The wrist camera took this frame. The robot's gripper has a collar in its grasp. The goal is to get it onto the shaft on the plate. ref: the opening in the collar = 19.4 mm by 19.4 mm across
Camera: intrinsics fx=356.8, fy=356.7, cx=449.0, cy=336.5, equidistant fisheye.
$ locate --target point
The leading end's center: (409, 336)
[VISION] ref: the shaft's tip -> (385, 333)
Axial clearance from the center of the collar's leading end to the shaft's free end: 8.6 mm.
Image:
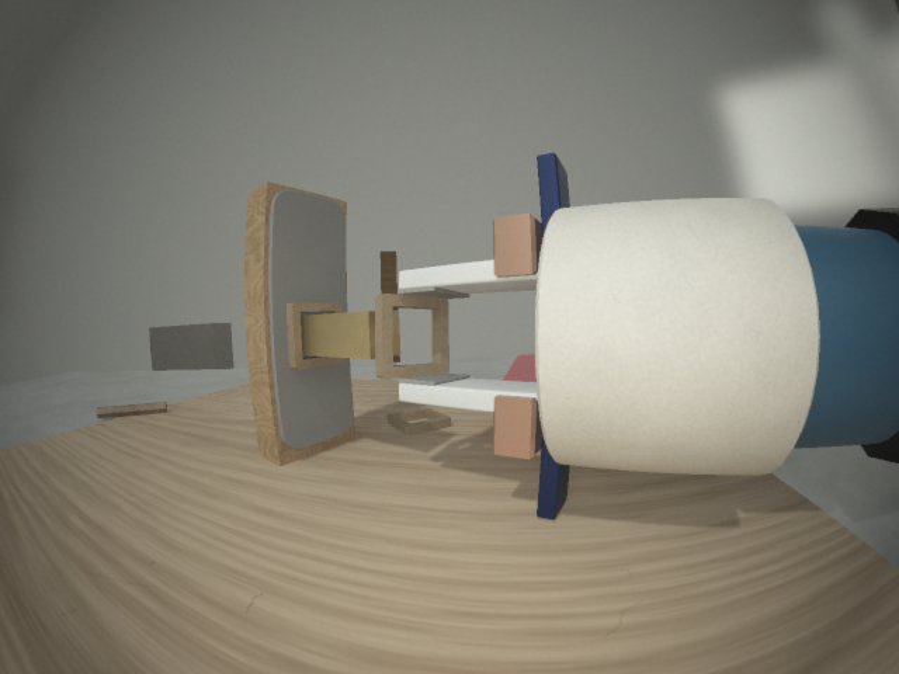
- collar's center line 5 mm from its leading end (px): (417, 336)
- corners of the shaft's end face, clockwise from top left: (368, 311), (399, 310), (400, 354), (370, 359)
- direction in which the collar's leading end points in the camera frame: [-0.64, 0.02, 0.77]
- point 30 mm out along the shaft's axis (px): (459, 333)
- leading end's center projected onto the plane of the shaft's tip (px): (390, 336)
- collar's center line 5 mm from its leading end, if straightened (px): (421, 336)
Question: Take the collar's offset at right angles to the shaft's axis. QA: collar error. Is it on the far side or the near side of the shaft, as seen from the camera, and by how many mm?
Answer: Far side, 2.9 mm
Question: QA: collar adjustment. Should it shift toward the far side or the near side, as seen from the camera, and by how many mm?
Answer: Near side, 2.9 mm
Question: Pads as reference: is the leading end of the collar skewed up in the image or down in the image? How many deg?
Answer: 1 degree down
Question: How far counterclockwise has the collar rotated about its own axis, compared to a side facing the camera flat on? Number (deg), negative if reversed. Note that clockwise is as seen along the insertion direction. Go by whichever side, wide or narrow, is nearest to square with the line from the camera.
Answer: -1
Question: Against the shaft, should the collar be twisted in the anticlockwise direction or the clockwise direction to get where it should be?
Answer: anticlockwise
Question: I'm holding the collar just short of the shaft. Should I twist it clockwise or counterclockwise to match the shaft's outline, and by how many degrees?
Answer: Counterclockwise, 4 degrees.
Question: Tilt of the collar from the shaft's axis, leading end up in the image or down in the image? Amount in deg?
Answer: 1 degree down
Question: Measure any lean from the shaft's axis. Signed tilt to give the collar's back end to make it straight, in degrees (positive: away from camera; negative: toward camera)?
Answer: +19°
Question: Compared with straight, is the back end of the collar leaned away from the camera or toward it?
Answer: Toward the camera
